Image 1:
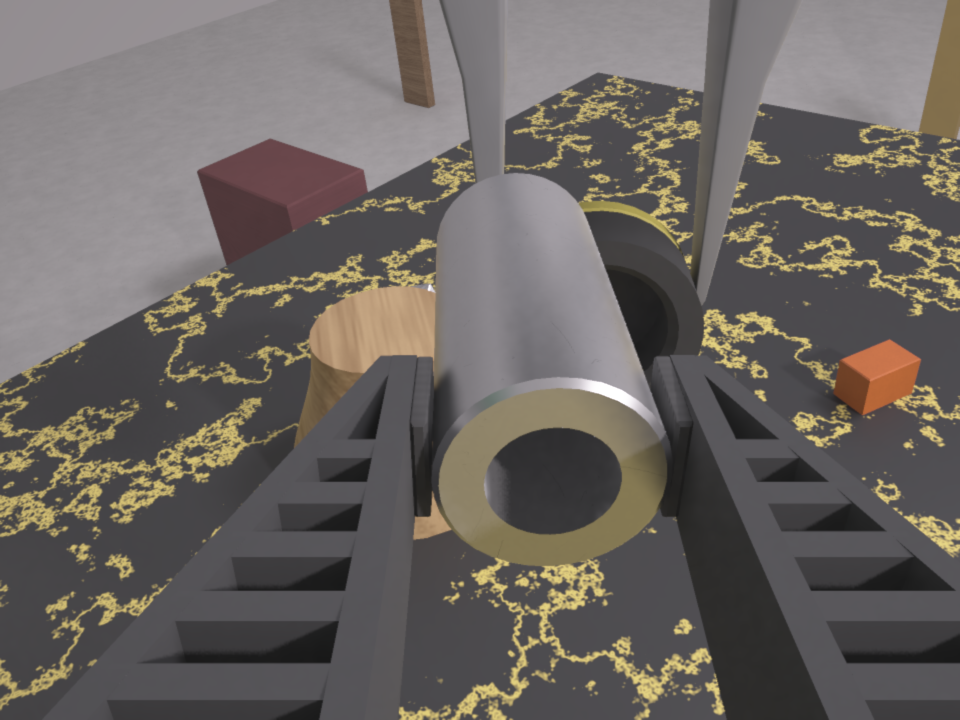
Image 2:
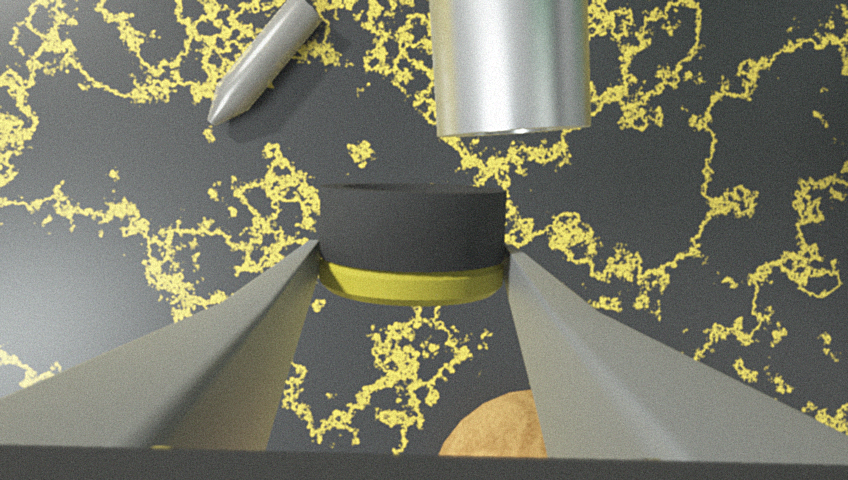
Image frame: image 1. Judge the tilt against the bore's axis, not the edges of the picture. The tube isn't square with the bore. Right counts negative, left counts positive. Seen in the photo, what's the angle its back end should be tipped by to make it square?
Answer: 5.2°
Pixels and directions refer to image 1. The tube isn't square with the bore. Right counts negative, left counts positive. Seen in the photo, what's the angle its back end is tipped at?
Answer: -5.2°
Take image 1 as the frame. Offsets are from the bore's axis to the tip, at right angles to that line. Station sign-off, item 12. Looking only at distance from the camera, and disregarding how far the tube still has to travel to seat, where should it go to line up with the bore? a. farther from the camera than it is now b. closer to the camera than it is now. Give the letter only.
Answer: a
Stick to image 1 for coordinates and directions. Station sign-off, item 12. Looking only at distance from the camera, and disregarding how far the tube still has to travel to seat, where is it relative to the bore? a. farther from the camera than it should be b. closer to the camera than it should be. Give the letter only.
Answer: b
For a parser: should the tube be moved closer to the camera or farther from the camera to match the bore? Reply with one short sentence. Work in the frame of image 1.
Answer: It should be moved farther from the camera.
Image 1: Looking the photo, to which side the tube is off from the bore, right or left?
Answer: Left
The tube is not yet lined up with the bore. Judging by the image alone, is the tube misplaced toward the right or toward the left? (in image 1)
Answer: Toward the left
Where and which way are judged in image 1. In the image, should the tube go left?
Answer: No
